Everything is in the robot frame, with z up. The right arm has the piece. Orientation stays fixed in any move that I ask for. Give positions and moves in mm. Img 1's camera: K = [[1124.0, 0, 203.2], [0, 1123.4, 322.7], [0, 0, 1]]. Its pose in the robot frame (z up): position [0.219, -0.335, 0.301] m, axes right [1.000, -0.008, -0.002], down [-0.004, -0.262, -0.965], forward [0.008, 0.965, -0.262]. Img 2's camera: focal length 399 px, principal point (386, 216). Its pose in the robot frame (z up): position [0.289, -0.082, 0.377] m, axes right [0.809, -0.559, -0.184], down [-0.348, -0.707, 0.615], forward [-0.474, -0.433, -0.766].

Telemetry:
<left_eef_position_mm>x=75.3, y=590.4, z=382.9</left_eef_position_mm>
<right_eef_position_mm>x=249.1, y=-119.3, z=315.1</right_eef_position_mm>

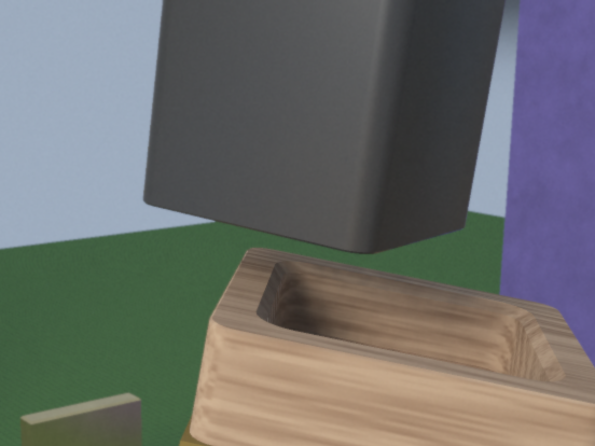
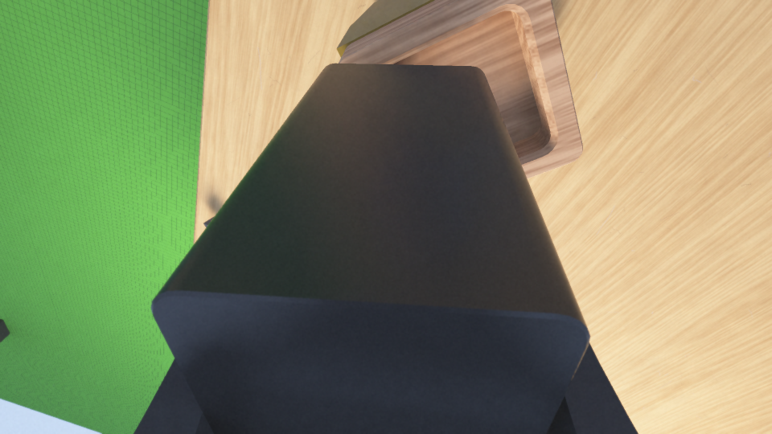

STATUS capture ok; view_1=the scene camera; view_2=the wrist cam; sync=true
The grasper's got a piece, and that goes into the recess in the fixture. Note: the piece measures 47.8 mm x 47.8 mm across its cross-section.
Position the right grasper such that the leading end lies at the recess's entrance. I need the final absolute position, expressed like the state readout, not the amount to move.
x=267.1, y=-127.5, z=297.7
